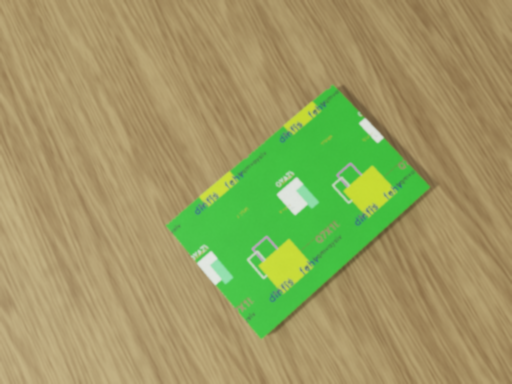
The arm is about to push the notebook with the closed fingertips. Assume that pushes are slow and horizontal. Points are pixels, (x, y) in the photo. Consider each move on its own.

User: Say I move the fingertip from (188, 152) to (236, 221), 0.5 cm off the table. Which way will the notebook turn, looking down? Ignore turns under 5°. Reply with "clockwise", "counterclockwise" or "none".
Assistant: counterclockwise

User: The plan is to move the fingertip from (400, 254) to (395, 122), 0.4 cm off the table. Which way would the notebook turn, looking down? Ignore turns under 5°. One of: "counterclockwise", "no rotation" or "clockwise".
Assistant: counterclockwise

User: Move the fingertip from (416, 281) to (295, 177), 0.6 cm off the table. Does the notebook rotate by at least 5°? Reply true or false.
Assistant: true

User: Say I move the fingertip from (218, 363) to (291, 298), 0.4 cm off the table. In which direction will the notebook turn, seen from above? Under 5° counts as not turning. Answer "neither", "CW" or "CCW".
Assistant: CCW

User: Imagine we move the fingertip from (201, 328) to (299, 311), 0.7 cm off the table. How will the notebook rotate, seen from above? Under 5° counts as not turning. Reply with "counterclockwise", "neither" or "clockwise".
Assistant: counterclockwise

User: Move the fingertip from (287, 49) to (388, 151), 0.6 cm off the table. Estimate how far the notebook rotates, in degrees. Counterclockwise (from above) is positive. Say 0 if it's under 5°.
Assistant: -29
